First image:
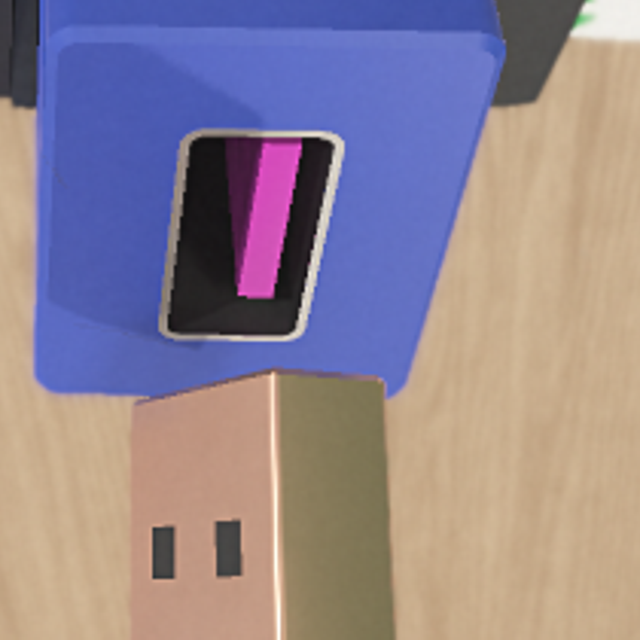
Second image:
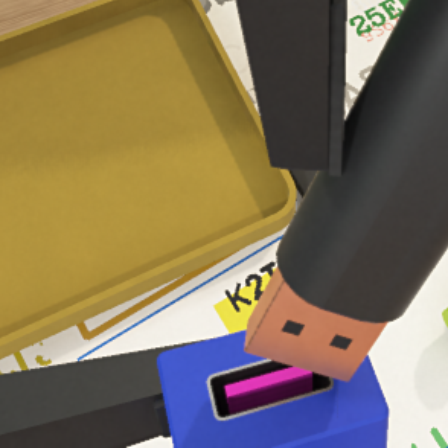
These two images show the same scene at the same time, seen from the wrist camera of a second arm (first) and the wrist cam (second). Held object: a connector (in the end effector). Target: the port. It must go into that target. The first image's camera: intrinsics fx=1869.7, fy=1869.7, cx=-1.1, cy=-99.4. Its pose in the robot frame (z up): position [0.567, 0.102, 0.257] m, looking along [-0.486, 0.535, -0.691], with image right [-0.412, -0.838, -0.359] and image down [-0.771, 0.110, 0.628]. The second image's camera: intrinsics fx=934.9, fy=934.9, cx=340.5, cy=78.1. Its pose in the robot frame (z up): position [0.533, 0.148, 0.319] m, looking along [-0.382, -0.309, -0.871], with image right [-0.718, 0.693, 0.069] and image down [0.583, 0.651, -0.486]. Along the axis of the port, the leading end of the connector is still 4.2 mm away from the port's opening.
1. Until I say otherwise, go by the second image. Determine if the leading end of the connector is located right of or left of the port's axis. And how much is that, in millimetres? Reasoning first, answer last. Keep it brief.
Leading end at (297, 351), port at (270, 382)
Gap along the axis ≈ 4.2 mm
Pushed straight in, it lands at (298, 373)
Its miss has a component of 29.2 px right
Scale that way ≈ 9.16 px/mm
Offset = 29.2 / 9.16 = 3.2 mm
Answer: 3.2 mm right

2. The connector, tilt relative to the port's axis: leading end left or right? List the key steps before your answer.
Leading end at (297, 351)
30 mm back along its center line: (419, 148)
If it were straight, that would be at (286, 156)
The difference has a component of 136.5 px right
At about 11.27 px/mm, that's 136.5 / 11.27 = 12.1 mm
Its back end leans asin(12.1 / 30) = 24° that way, so its leading end points left
Answer: Left

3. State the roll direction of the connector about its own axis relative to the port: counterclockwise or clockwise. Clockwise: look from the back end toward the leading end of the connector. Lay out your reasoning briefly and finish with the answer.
Across its leading end, its midline runs from (244, 336) to (349, 367)
Matched to the port, that would run from (246, 352) to (346, 351)
So it's rolled about 20° clockwise
Answer: Clockwise

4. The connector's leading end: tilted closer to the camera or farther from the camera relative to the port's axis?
Closer

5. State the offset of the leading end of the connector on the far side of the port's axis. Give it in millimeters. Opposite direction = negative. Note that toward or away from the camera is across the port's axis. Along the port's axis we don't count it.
0.8

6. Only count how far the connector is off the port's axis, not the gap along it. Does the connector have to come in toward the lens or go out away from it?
in

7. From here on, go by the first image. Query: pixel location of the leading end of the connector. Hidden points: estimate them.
(249, 388)

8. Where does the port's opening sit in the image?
(245, 241)

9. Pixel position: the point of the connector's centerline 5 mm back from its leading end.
(252, 532)

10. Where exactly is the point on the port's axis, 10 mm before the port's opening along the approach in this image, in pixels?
(268, 491)

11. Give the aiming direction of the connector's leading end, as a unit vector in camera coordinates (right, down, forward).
[0.03, -0.93, 0.36]

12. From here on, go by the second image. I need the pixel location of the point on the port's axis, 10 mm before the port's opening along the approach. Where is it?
(265, 329)

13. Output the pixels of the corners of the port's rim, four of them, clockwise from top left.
(208, 378), (318, 347), (332, 386), (218, 419)

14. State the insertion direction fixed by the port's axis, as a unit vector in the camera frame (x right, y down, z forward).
[0.00, 0.75, 0.66]

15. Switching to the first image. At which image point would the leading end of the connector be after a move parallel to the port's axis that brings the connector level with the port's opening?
(240, 291)

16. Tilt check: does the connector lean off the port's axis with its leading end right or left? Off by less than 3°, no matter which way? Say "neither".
Right
